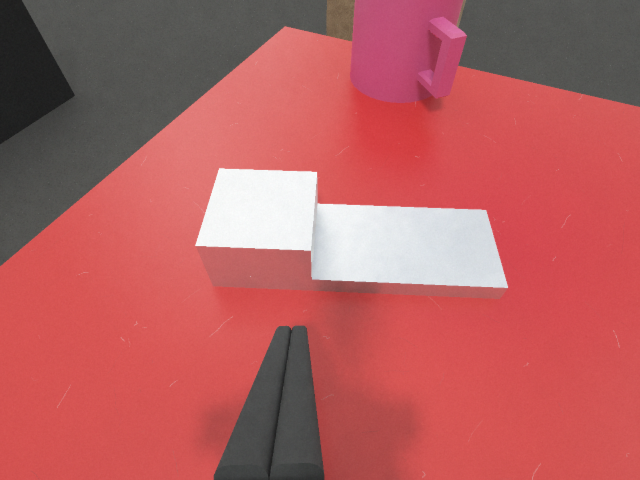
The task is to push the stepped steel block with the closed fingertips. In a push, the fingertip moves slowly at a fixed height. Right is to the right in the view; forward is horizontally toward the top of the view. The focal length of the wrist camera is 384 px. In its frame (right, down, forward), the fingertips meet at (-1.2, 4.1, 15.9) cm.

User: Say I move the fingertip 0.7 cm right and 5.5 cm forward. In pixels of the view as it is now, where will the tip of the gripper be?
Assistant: (311, 234)

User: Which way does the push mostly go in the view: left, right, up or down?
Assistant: up

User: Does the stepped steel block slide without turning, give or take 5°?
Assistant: Yes

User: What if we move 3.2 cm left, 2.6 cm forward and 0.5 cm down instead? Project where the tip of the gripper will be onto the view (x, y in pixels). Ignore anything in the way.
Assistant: (225, 290)

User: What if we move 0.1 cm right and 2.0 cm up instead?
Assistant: (291, 317)

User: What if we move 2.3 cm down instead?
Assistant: (295, 359)
